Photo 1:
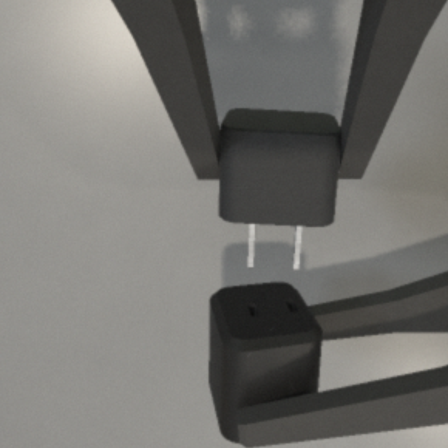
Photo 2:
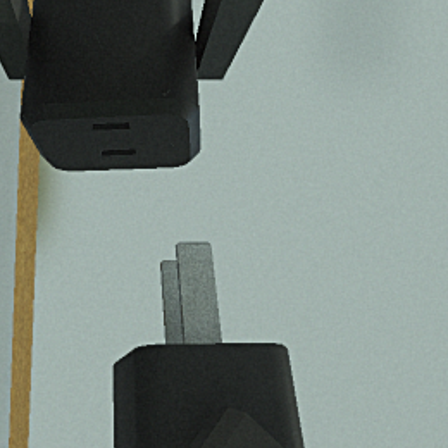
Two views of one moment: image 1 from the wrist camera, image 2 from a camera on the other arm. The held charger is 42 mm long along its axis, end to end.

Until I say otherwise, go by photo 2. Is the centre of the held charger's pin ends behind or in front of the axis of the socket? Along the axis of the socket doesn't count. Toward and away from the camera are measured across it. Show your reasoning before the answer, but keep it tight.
Photo 2: tip at [184, 252], socket at [114, 140]
Photo 1: tip at [273, 264], socket at [272, 307]
Let g be the gap along the axis, d the offset away from photo 2's camera, and s the offset to the right in photo 2
s ≈ 13.4 mm
In photo 2 it looks 20.8 mm out along the axis: 0.91 g + 0.42 d - 0.03 s = 20.8
In photo 1 it looks -0.3 mm across the axis (right is positive): -0.98 d + 0.21 s = -0.3
Solving: g = 21.8 mm, d = 3.2 mm
Final answer: Behind
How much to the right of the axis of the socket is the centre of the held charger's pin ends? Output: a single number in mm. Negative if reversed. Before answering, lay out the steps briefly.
Tip at [184, 252], socket at [114, 140]
Gap along the axis ≈ 21.8 mm
Pushed straight in, it lands at [179, 146]
Its miss has a component of 64.4 px to the right
Scale that way ≈ 4.8 px/mm
Offset = 64.4 / 4.8 = 13.4 mm
Final answer: +13.4
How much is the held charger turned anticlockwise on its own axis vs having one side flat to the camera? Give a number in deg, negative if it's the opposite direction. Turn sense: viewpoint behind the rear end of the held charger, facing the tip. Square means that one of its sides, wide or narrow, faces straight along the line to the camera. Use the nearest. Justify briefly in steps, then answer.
Across its tip, its midline runs from [168, 251] to [200, 252]
Square to the camera, that would run from [167, 253] to [200, 251]
So it's rolled about 16° clockwise
Final answer: -16
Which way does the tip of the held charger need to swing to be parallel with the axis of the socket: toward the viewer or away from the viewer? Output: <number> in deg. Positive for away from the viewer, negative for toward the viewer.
0
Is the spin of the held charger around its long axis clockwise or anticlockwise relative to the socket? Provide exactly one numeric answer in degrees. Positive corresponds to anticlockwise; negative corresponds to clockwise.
-16
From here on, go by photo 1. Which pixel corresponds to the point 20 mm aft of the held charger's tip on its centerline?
[277, 198]
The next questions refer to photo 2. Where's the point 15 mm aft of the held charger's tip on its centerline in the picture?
[191, 339]
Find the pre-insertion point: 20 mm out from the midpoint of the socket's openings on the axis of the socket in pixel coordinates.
[112, 237]
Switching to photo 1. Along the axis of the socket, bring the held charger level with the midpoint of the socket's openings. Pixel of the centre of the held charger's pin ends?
[270, 332]
